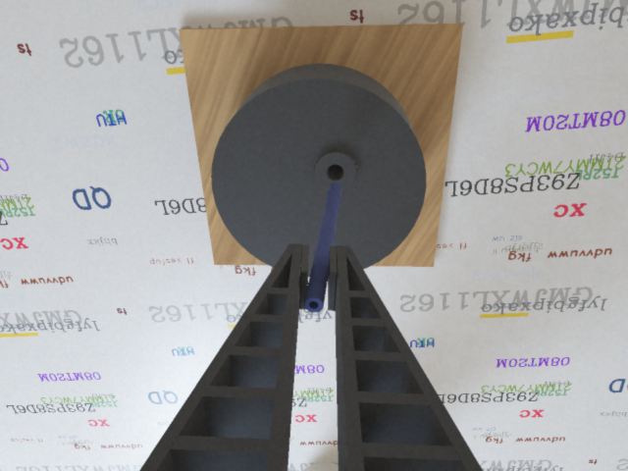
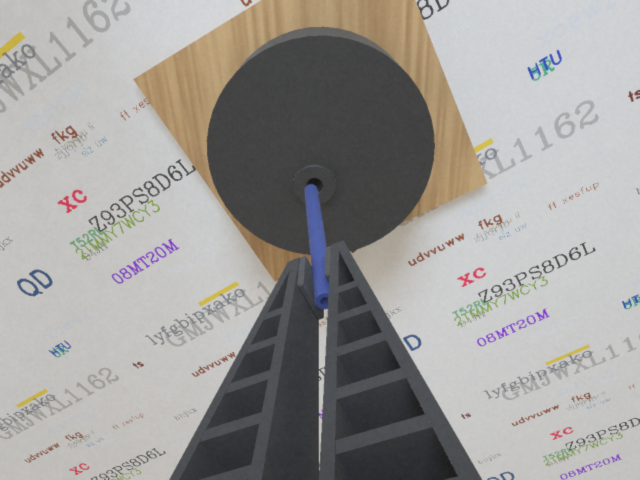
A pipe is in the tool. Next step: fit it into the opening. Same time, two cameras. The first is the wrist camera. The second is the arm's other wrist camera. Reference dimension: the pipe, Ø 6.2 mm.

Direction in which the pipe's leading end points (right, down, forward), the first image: [0.11, -0.49, 0.86]
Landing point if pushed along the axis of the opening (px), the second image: [311, 180]
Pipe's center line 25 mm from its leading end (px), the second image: [313, 212]
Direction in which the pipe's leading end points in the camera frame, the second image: [-0.06, -0.46, 0.89]
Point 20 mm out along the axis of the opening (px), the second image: [314, 203]
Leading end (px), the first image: [335, 188]
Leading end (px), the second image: [311, 190]
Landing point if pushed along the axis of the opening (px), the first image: [335, 178]
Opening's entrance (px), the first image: [335, 172]
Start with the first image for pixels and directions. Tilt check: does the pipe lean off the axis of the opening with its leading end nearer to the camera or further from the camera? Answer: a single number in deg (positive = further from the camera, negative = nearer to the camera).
0
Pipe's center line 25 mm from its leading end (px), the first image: [331, 211]
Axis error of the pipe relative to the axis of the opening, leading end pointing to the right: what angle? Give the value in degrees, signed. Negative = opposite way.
4
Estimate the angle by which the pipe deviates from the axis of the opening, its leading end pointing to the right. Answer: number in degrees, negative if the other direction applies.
4
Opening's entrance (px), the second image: [314, 186]
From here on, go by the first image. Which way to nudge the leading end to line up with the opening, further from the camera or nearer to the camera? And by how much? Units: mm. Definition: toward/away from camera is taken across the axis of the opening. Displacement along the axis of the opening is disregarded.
Nearer, 3.2 mm
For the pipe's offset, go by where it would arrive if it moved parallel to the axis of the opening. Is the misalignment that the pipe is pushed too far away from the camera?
Yes
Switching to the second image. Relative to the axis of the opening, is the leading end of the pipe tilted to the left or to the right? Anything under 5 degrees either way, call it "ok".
ok
